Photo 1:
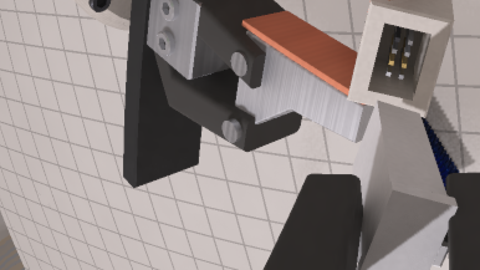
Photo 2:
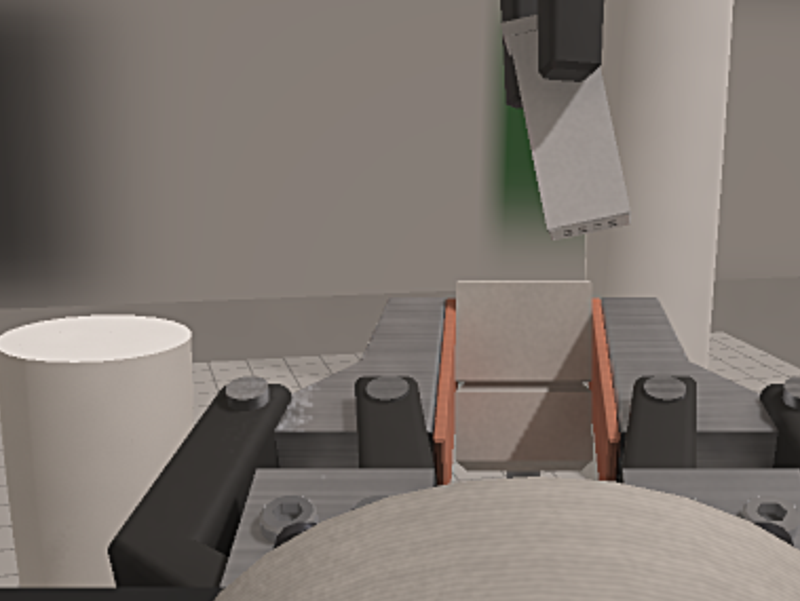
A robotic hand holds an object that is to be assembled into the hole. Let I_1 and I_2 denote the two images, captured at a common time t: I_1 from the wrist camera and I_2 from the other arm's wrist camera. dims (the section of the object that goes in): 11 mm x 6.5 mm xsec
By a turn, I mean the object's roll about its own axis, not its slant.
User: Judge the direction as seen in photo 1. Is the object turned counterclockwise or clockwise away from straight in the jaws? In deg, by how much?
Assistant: clockwise, 22°
